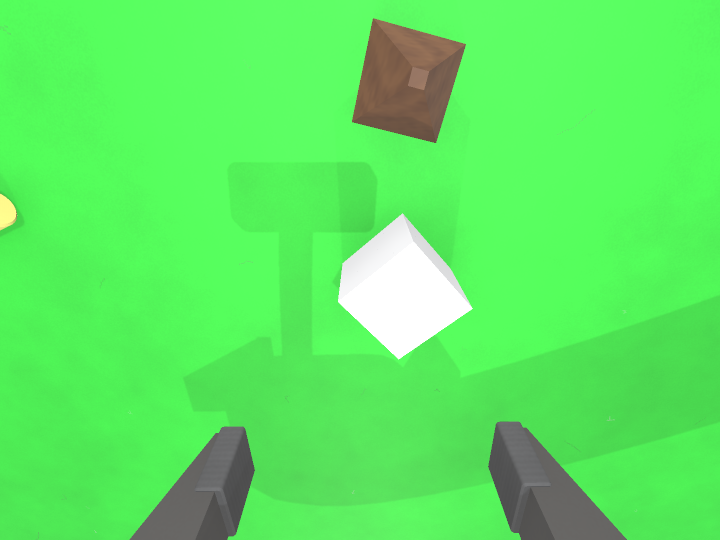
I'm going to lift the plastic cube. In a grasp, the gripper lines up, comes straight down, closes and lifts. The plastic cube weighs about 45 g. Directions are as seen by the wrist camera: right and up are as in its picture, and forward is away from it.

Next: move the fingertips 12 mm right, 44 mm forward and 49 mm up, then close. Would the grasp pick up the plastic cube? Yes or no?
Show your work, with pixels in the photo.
Open fingertips: (309, 285) and (481, 280)
Their height above the table: 17 mm
Way in: clear.
The fingers overlap it by 20 mm from their tips.
Width at the pads: 51 mm
Once gripped, the pads press on it head-on.
Weight: about 45 g
Center of mass: (400, 283), 1 mm horizontally from the middle of where it's gripped
The pads can hold that.
Answer: Yes
